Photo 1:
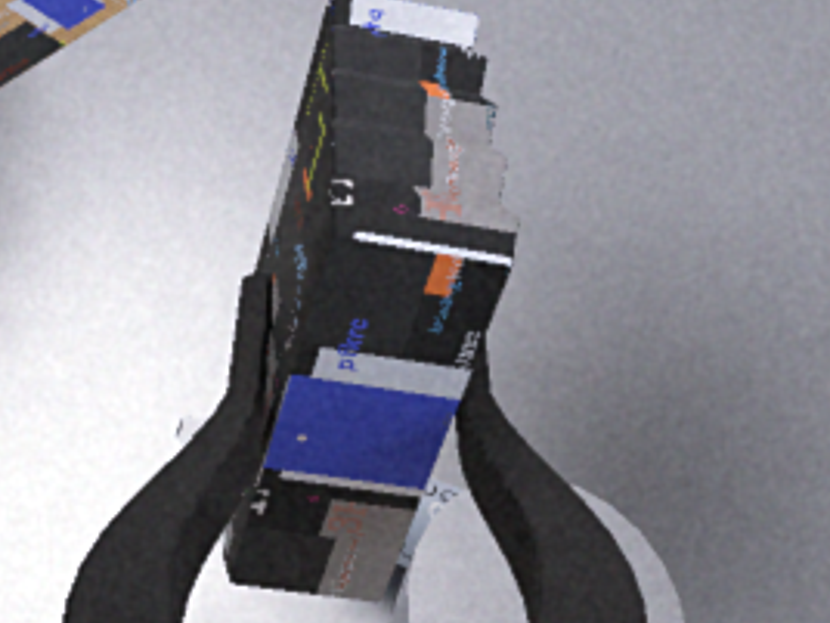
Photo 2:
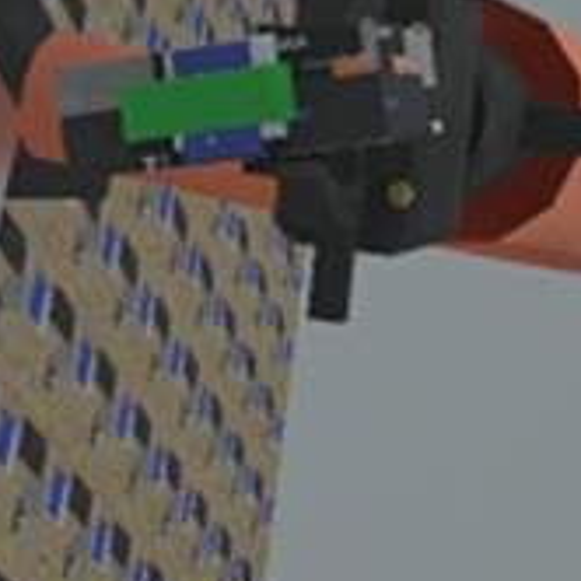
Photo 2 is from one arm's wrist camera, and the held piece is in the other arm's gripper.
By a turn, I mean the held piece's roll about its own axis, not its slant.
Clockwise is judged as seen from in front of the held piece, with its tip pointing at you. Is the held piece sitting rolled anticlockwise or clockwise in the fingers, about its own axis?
anticlockwise

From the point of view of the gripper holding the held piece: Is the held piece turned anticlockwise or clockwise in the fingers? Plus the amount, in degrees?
13° clockwise

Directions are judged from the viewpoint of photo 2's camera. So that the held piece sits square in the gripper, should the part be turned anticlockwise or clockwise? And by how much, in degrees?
13° clockwise

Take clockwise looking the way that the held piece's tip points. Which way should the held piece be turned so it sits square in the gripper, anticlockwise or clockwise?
anticlockwise
